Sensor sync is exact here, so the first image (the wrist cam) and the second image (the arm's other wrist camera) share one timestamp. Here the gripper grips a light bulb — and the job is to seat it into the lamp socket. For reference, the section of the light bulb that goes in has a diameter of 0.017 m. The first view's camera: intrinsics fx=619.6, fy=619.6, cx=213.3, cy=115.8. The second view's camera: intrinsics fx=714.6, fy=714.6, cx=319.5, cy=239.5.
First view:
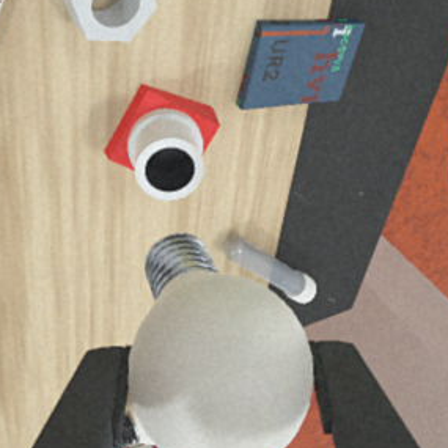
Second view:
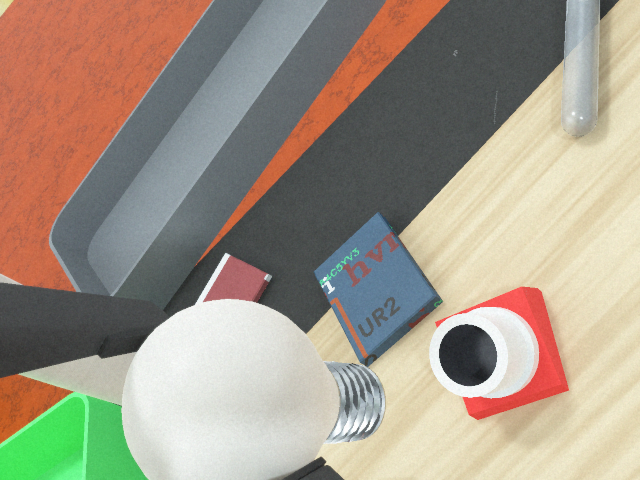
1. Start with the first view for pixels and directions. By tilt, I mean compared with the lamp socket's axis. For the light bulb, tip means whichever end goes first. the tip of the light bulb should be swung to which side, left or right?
right
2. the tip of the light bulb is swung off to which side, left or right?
left
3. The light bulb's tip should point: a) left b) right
b
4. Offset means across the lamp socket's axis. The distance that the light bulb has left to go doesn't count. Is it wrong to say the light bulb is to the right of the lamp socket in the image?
Yes
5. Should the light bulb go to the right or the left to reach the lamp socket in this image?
The right
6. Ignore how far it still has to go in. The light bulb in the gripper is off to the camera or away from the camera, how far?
To the camera, 6.6 mm.
